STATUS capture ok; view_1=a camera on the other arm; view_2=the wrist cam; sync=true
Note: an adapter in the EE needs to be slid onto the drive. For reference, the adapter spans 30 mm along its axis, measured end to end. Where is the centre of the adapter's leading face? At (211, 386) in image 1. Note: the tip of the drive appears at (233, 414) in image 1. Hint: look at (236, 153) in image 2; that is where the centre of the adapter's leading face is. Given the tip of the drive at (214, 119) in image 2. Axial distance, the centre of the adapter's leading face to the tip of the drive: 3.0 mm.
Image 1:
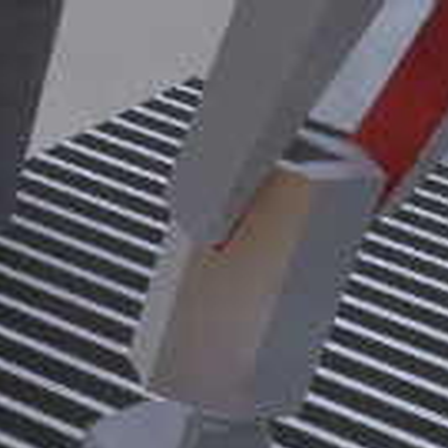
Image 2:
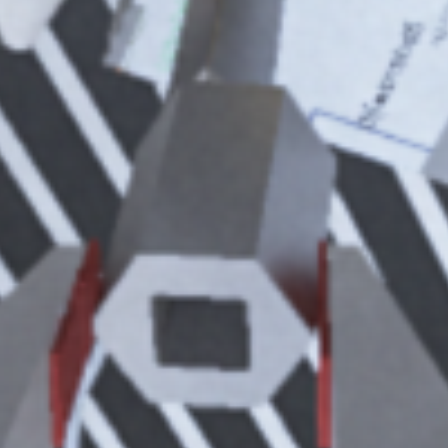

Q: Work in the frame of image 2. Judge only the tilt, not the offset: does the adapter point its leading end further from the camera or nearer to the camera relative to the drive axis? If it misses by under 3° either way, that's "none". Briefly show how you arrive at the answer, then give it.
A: If it were straight, the adapter would be seen about 38° from end-on
It's seen about 38° from end-on
Its rear end leans 38 - 38 = 0°
Final answer: none

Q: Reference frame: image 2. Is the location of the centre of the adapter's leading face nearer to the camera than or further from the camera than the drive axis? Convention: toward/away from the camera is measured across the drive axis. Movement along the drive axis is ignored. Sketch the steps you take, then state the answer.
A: Image 2: leading end at (236, 153), drive at (214, 119)
Image 1: leading end at (211, 386), drive at (233, 414)
Let g be the gap along the axis, d the offset away from image 2's camera, and s the offset to the right in image 2
s ≈ 3.1 mm
In image 2 it looks 3.4 mm out along the axis: 0.61 g + 0.79 d - 0.01 s = 3.4
In image 1 it looks 2.7 mm out along the axis: 0.93 g + 0.27 d - 0.23 s = 2.7
Solving: g = 3.1 mm, d = 1.9 mm
Final answer: further
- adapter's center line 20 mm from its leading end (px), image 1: (263, 231)
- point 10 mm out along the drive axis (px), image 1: (256, 339)
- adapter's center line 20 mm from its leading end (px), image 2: (214, 267)
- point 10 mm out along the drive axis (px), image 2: (205, 173)
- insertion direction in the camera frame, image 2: [0.08, -0.59, 0.81]
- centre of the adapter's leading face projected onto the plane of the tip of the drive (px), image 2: (239, 137)
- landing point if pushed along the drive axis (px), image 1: (204, 408)
